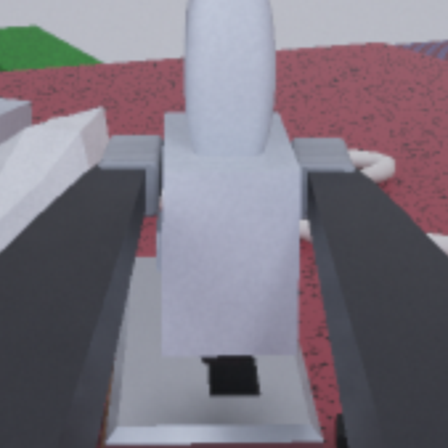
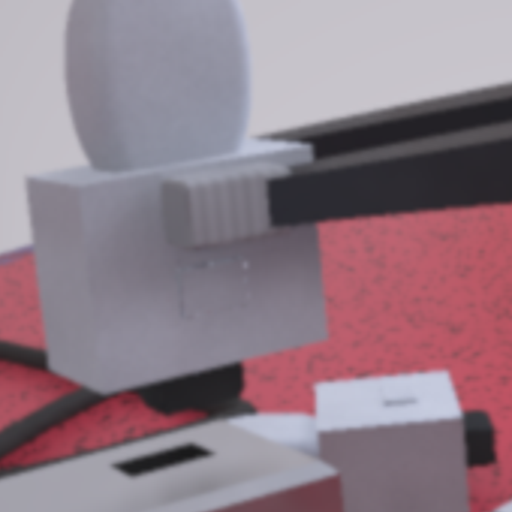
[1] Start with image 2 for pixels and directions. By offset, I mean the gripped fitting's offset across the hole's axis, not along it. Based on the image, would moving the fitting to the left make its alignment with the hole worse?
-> No
